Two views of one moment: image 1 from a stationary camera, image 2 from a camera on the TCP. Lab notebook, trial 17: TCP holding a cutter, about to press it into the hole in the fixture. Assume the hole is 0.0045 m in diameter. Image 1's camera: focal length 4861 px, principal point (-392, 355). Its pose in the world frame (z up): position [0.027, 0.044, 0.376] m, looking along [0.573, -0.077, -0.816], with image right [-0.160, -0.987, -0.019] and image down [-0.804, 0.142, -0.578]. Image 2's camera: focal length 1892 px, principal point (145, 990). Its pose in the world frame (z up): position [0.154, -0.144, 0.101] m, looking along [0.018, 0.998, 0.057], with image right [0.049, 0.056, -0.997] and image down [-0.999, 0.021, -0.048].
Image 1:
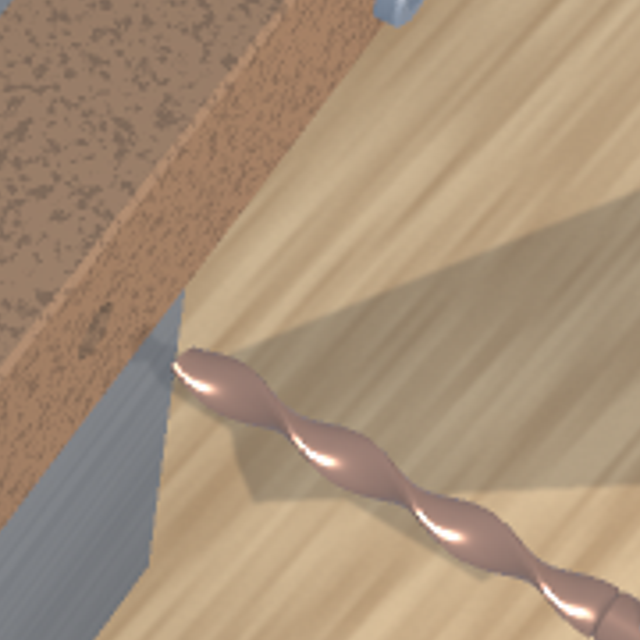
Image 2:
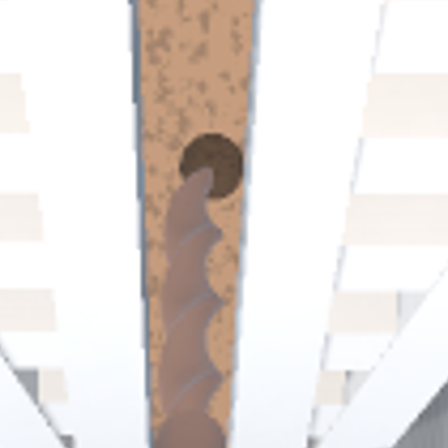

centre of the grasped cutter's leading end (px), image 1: (183, 359)
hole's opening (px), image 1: (95, 330)
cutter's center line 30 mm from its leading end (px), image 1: (567, 591)
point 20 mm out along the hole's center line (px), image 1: (353, 466)
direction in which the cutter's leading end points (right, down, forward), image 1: [-0.80, -0.51, 0.31]
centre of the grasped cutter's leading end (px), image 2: (193, 191)
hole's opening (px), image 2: (212, 166)
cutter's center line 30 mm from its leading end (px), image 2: (190, 414)
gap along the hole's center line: 0.65 cm
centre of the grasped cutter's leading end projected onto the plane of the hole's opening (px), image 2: (198, 157)
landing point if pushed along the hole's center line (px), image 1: (101, 316)
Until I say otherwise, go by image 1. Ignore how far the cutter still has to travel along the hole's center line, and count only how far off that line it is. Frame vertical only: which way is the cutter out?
Toward the top
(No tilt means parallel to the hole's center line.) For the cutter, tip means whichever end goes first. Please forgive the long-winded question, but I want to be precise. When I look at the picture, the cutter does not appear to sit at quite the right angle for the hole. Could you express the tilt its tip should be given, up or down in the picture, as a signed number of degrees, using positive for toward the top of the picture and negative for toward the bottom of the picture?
-3°
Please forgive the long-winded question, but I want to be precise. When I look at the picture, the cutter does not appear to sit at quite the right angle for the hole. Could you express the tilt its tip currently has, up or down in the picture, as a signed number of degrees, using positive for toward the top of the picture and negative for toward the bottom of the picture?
+3°
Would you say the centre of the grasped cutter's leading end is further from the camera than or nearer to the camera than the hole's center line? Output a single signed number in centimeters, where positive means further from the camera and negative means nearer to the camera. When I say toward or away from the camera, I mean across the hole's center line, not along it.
-0.04
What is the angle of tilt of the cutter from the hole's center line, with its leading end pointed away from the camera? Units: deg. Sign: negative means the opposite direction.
-1
